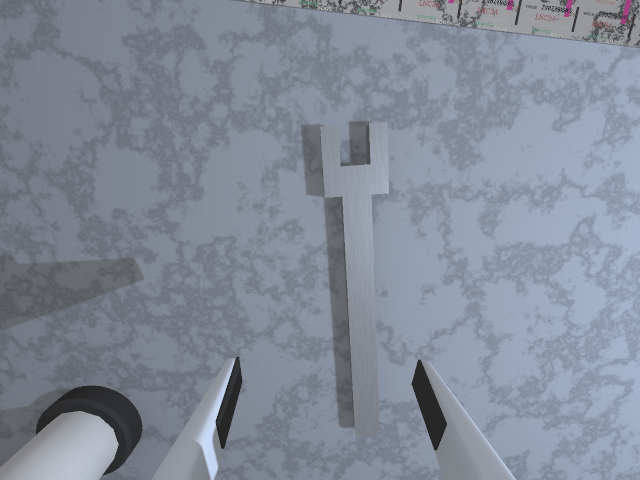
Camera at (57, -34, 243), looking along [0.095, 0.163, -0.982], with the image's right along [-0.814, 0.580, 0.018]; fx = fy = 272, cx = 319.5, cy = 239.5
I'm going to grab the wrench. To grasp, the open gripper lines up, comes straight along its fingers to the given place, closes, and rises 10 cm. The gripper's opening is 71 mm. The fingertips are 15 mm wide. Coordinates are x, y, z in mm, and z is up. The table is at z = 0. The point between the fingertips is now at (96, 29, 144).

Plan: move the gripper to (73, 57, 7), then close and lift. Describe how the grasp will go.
It's held firmly, and lifts cleanly.
